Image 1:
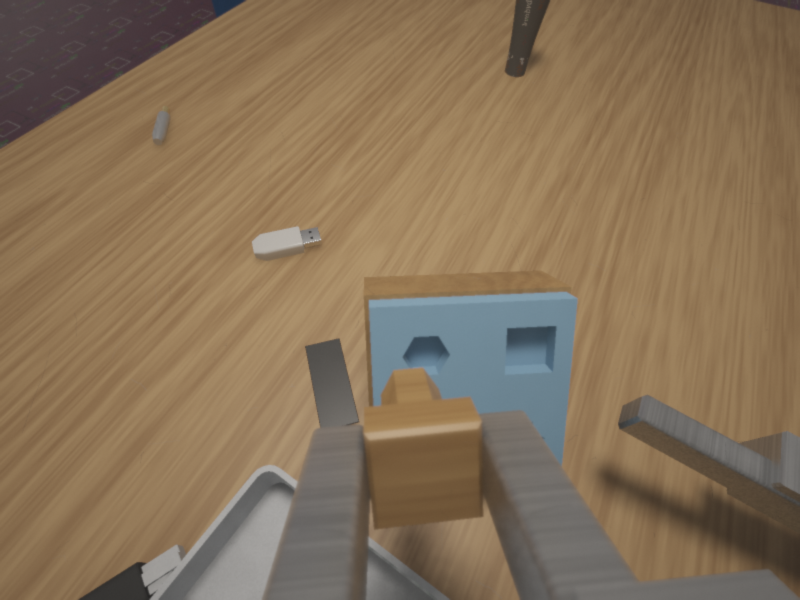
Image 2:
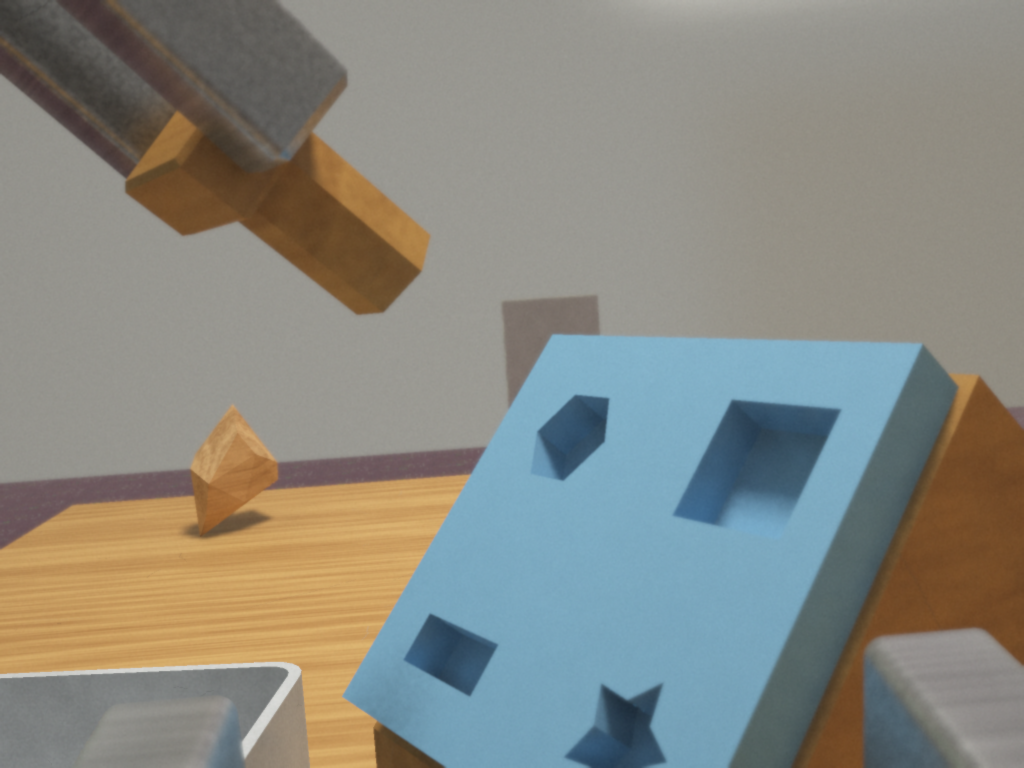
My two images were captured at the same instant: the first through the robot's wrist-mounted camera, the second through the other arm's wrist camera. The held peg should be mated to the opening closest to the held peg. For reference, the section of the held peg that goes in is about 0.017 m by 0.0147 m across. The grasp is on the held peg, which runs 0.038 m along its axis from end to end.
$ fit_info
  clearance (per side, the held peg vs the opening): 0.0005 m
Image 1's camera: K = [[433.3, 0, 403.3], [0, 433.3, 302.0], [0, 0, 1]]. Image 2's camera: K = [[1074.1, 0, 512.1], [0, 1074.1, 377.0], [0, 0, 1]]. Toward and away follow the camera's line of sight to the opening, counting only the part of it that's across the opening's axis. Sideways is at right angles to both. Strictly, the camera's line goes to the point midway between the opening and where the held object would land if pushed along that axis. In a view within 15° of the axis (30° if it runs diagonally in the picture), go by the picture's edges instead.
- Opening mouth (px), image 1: (426, 355)
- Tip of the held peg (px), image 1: (409, 391)
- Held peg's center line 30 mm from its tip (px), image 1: (422, 456)
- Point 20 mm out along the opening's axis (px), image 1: (434, 379)
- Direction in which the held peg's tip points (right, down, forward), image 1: [-0.08, -0.28, 0.96]
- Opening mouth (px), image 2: (569, 436)
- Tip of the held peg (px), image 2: (393, 275)
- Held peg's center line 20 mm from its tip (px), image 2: (293, 192)
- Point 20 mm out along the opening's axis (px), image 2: (486, 366)
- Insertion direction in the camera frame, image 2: [0.67, 0.56, 0.49]
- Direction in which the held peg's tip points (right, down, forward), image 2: [0.67, 0.56, 0.49]
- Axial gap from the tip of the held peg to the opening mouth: 37.0 mm
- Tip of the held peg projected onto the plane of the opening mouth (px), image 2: (549, 406)
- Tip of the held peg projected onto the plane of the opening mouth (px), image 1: (400, 344)
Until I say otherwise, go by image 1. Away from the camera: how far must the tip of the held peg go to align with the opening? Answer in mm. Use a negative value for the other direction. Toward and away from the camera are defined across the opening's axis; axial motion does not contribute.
7.1
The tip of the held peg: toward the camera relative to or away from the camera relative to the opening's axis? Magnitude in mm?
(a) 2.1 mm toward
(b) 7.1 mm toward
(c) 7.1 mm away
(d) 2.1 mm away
b
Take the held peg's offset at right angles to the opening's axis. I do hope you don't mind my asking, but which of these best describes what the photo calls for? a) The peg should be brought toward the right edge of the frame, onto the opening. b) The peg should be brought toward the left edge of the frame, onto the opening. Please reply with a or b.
a
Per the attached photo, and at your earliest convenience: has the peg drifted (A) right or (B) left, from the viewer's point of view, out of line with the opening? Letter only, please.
B
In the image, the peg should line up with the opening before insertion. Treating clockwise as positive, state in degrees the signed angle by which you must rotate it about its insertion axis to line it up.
+2.7°
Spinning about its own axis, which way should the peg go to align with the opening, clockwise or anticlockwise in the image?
It should go clockwise.
